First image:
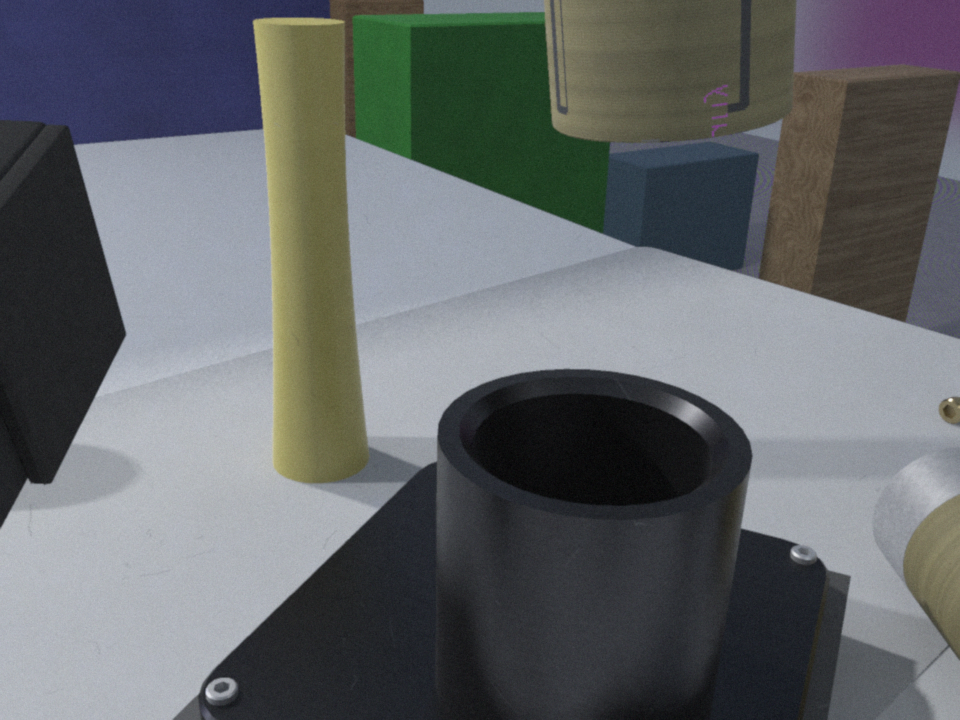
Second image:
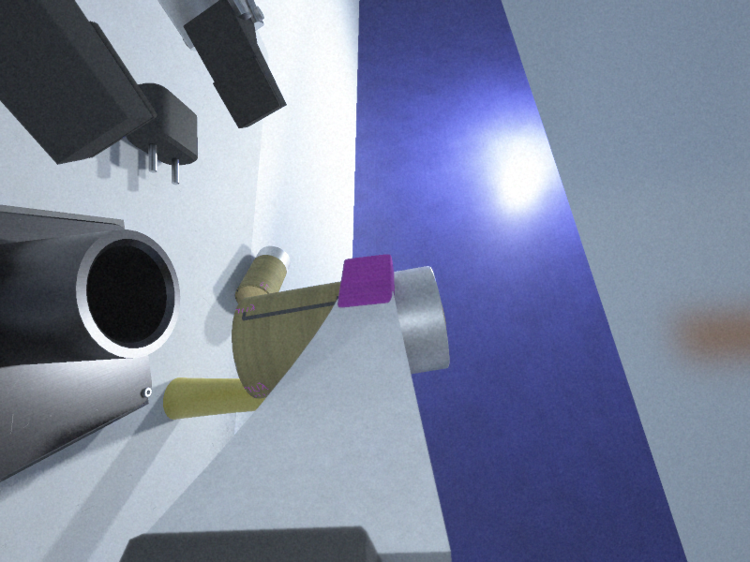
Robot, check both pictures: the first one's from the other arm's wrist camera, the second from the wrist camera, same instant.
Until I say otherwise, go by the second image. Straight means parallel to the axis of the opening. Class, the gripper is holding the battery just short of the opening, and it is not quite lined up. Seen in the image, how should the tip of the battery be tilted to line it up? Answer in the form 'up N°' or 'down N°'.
up 5°

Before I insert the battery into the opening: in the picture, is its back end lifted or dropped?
Lifted

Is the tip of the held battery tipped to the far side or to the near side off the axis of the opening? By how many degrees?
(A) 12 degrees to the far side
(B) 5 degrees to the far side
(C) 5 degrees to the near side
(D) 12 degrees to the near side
C

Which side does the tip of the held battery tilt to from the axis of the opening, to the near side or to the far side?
Near side

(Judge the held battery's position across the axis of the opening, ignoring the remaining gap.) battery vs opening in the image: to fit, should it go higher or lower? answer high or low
high

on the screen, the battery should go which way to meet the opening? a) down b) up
b

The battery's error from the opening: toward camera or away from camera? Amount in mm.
Away from camera, 1.3 mm.

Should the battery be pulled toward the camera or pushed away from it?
pulled
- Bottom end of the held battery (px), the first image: (669, 116)
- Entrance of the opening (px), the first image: (592, 432)
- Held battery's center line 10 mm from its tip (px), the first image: (668, 42)
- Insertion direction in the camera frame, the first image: [-0.02, 0.91, 0.40]
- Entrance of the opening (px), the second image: (137, 293)
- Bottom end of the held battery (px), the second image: (254, 347)
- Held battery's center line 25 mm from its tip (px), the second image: (328, 334)
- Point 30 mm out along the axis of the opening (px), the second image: (217, 286)
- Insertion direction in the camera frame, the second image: [-0.99, 0.08, 0.14]
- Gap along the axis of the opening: 41.0 mm
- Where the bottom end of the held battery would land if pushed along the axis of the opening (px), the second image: (142, 354)
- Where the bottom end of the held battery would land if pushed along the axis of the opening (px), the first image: (642, 378)
